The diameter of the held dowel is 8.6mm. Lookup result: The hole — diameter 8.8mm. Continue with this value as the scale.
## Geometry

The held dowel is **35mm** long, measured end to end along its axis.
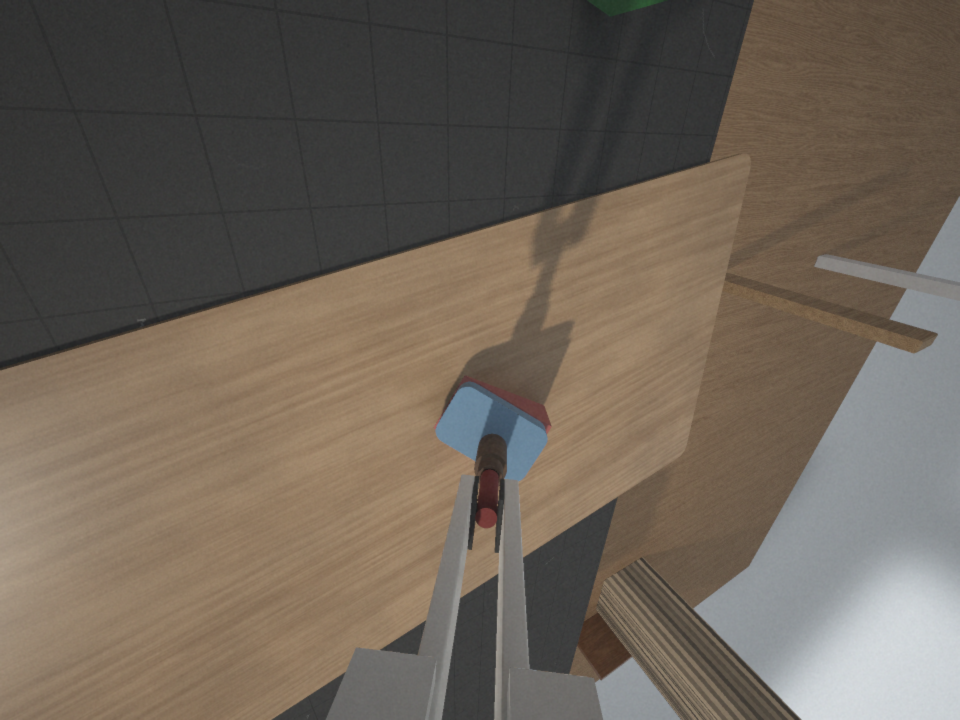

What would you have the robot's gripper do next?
It's lined up and straight, so push it straight in.
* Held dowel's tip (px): (489,478)
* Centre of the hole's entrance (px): (489,477)
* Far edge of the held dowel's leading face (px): (489,486)
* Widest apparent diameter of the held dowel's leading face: 18 px
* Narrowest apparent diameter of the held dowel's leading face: 17 px
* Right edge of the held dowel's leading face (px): (498,479)
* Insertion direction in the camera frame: [0.06, -0.15, 0.99]
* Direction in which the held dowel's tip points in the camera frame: [0.06, -0.15, 0.99]
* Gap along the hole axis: 0.02 cm
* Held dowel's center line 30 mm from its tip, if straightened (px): (486,511)
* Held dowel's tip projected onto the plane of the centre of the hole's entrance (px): (489,477)
